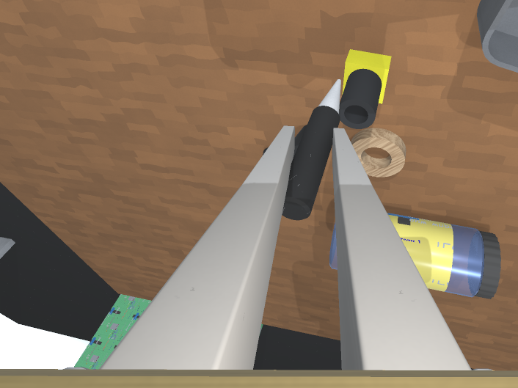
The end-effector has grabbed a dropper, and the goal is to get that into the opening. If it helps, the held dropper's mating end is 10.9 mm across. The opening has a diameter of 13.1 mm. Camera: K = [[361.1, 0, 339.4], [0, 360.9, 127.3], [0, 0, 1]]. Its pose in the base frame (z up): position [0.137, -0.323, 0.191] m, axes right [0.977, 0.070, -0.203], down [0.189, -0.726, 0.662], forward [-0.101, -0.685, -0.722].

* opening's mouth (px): [356, 114]
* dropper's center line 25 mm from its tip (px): [327, 112]
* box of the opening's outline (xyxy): [344, 105, 368, 123]
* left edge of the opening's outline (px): [344, 111]
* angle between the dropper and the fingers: 29°
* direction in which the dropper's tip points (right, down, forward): [0.20, -0.66, 0.72]
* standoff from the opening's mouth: 0.0020 m
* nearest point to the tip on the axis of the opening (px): [355, 117]
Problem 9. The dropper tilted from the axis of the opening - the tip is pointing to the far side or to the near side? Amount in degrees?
0°
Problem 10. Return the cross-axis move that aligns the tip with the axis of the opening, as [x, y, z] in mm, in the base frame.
[10.5, -21.4, 0.0]
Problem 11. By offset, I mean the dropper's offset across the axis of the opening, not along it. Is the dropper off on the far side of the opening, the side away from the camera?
No
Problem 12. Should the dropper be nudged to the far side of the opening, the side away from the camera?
Yes
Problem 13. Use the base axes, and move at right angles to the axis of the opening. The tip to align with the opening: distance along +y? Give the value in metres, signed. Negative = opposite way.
-0.0214
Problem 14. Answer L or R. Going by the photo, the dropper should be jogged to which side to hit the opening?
R
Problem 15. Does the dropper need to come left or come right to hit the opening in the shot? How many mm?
Right, 13.6 mm
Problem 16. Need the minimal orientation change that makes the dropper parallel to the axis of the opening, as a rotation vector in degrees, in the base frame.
[0, 0, 0]
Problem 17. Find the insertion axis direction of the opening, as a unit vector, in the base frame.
[0.00, 0.00, -1.00]
